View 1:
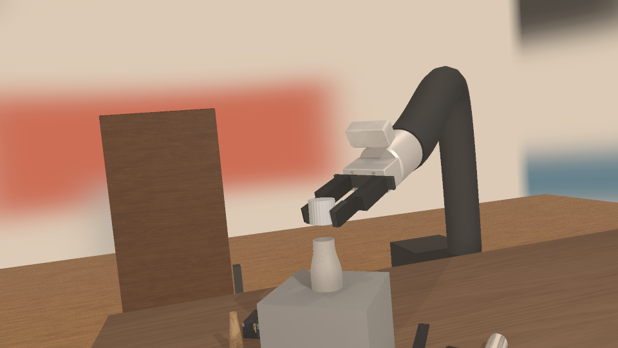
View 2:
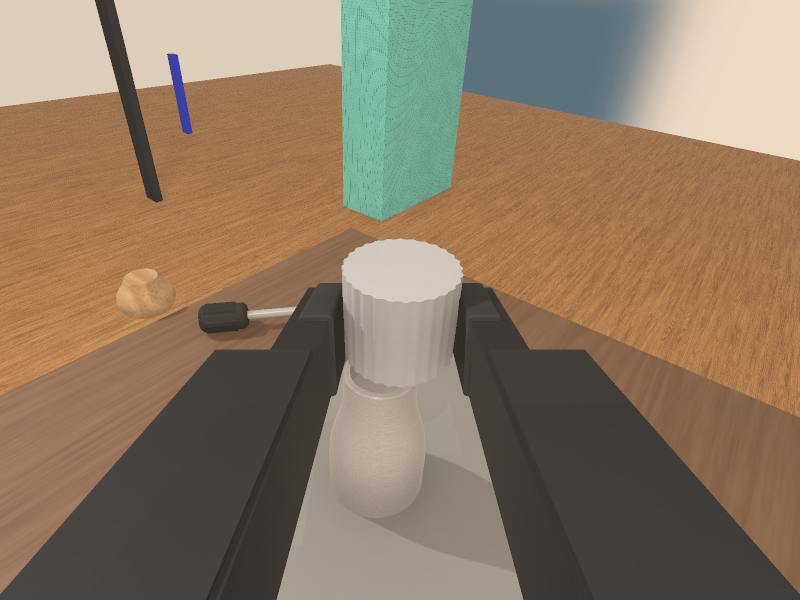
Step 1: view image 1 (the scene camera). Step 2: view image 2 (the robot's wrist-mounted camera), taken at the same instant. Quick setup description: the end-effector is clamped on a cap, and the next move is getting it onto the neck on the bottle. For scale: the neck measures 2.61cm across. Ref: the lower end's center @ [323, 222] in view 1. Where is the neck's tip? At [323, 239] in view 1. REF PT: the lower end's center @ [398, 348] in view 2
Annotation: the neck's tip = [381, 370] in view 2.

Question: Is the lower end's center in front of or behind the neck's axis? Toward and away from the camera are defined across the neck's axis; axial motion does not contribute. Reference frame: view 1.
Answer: Behind

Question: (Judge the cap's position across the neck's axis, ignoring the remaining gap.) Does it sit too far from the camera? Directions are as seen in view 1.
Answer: Yes.

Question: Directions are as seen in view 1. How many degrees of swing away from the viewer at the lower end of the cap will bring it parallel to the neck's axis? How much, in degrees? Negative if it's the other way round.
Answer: 0

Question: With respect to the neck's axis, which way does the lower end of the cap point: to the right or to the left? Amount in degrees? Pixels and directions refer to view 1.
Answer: Left, 1 deg
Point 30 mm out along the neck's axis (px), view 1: [321, 214]
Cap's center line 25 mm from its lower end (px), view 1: [321, 202]
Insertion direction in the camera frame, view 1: [0.09, 0.99, 0.07]
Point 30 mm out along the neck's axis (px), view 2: [384, 298]
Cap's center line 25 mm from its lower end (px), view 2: [402, 280]
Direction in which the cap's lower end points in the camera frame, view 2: [-0.04, 0.81, 0.58]
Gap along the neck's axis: 0.0180 m
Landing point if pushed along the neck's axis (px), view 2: [395, 390]
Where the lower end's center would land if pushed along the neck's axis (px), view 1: [324, 237]

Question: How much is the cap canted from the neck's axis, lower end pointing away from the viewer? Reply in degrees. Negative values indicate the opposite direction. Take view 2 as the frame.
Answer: +1
